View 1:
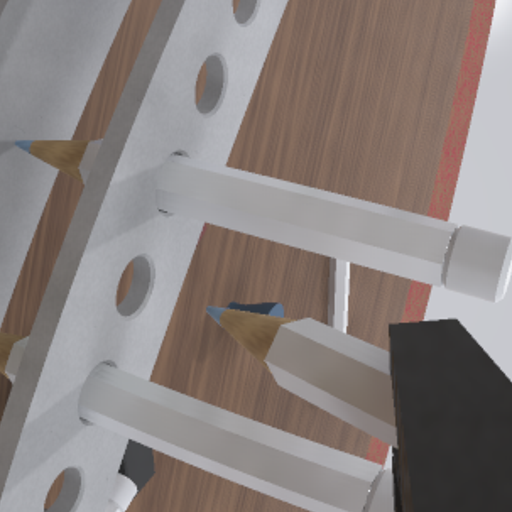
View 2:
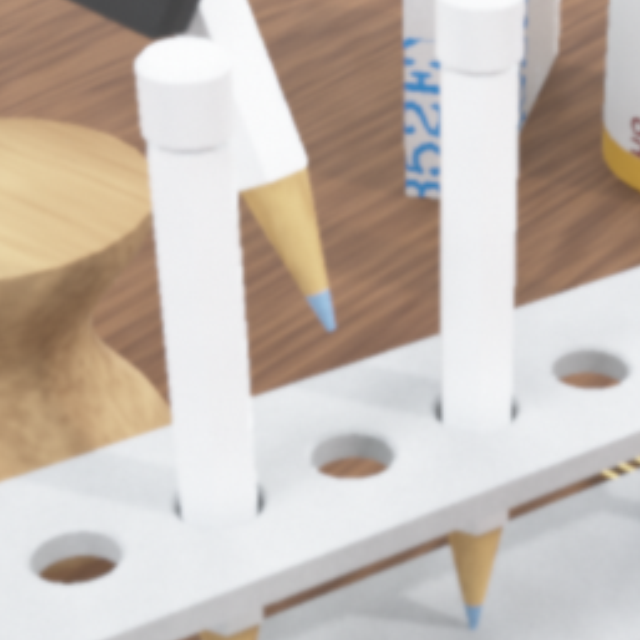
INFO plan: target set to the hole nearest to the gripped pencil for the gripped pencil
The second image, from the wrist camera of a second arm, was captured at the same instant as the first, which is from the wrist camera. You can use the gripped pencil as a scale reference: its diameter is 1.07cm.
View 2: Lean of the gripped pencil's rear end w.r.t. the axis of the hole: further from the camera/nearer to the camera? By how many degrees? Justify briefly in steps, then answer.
If it were straight, the gripped pencil would be seen about 59° from end-on
It's seen about 79° from end-on
Its rear end leans 79 - 59 = 20° further from the camera, so its leading end points nearer to the camera
Final answer: further, 20°

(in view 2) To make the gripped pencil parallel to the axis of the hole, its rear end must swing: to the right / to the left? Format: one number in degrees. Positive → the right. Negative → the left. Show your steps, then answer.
Leading end at (331, 329)
30 mm back along its center line: (246, 110)
If it were straight, that would be at (323, 117)
The difference has a component of 78.6 px to the left
At about 8.12 px/mm, that's 78.6 / 8.12 = 9.7 mm
Its rear end leans asin(9.7 / 30) = 19° that way, so its leading end points to the right
Final answer: +19

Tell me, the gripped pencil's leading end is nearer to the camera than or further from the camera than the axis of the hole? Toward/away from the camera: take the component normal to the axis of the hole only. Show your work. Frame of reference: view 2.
View 2: leading end at (331, 329), hole at (352, 453)
View 1: leading end at (208, 308), hole at (136, 287)
Let g be the gap along the axis, d the offset away from view 2's camera, and s the offset to the right in view 2
s ≈ -2.2 mm
In view 2 it looks 16.2 mm out along the axis: 0.83 g + 0.56 d = 16.2
In view 1 it looks 12.3 mm out along the axis: 0.87 g - 0.42 d + 0.27 s = 12.3
Solving: g = 16.8 mm, d = 4.1 mm
Final answer: further
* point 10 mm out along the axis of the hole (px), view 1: (183, 303)
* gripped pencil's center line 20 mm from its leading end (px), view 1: (287, 348)
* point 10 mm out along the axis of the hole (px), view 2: (350, 390)
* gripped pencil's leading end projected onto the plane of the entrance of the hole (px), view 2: (335, 436)
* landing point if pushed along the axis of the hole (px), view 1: (124, 280)
